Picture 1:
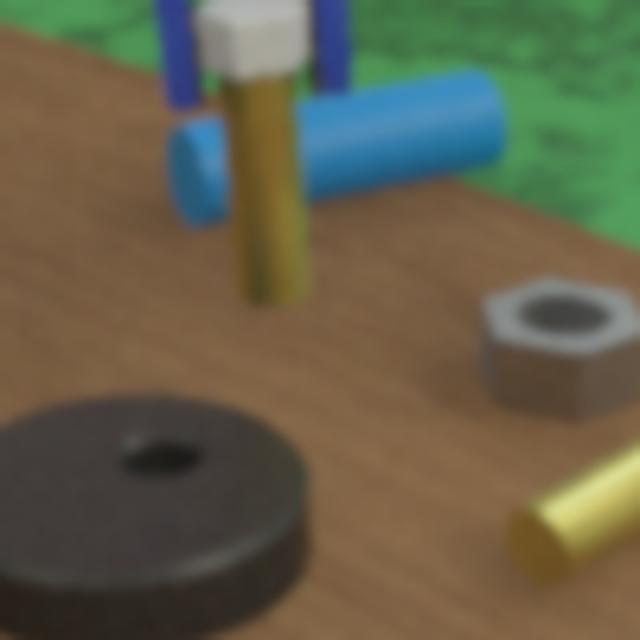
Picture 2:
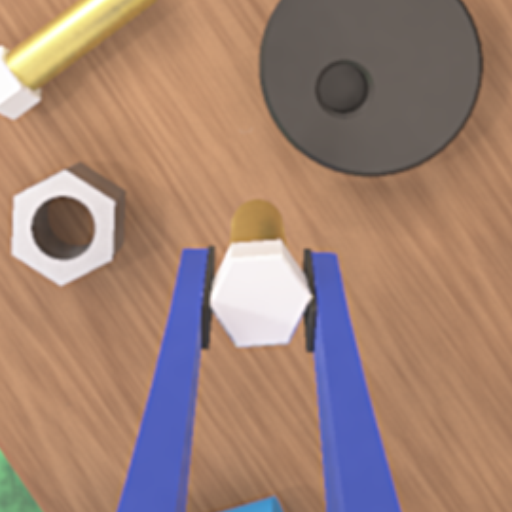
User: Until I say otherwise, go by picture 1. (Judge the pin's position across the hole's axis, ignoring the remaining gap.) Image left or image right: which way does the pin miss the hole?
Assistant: Image right
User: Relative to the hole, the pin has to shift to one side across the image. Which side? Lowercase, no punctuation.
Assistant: left
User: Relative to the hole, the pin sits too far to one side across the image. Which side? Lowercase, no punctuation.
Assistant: right
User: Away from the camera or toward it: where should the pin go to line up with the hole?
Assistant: Toward it
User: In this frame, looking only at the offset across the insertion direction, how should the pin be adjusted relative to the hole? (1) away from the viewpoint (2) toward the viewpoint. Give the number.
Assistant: 2
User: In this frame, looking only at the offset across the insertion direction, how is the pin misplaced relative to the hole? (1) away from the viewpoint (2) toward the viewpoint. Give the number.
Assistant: 1
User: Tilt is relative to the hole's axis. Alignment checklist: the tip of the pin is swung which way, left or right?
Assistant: right
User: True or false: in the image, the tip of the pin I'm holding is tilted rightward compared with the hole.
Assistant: True
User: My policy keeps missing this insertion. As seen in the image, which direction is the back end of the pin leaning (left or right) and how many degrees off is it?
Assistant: Left, 2 degrees
